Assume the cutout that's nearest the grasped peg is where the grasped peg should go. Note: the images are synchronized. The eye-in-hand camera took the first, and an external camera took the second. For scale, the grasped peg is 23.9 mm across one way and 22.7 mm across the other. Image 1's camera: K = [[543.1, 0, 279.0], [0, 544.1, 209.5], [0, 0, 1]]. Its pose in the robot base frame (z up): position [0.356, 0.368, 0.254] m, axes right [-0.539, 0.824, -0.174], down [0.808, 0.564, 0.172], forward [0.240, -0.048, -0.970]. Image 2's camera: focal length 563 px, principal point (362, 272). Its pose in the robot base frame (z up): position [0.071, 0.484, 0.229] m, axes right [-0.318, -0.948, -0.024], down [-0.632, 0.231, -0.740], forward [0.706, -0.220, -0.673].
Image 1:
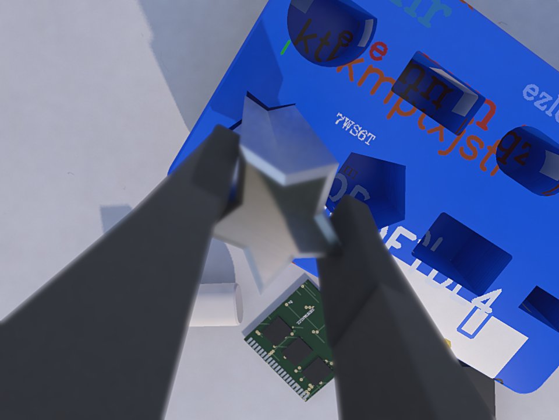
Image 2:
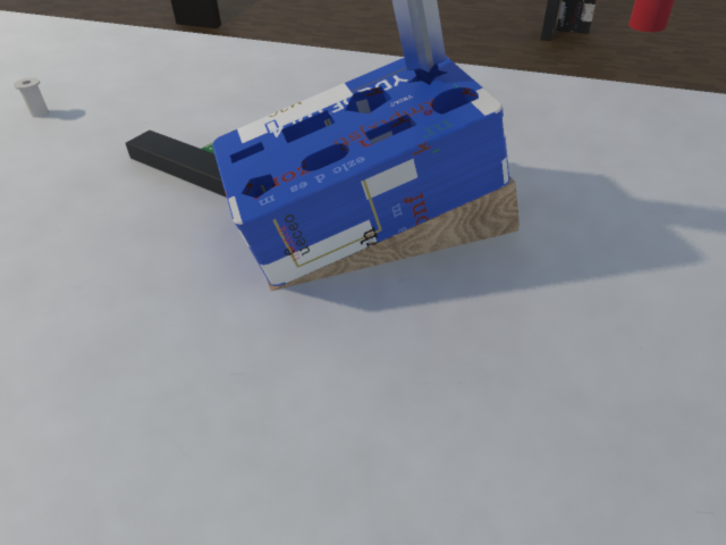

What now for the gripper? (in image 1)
Roll the grasped peg 3.1 deg clockwise, as seen from its back end. Then slide it straight in.
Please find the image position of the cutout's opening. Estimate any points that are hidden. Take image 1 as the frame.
(263, 130)
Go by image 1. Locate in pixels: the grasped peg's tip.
(262, 133)
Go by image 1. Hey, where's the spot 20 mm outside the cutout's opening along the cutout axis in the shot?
(263, 142)
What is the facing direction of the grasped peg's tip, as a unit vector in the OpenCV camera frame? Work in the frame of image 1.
[-0.05, -0.29, 0.96]
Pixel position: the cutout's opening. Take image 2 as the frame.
(427, 74)
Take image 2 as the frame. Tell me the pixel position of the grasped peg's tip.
(425, 63)
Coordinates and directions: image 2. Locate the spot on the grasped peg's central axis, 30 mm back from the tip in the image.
(416, 15)
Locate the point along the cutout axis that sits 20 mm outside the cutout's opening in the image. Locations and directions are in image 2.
(421, 43)
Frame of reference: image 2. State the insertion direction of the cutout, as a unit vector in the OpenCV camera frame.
[0.26, 0.66, 0.71]
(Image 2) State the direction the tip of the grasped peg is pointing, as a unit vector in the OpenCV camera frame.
[0.25, 0.64, 0.73]
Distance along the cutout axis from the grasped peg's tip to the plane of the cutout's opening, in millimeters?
7.2 mm
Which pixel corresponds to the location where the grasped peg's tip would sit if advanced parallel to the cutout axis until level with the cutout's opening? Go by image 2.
(427, 74)
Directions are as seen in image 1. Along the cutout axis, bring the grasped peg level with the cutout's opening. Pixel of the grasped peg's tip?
(262, 129)
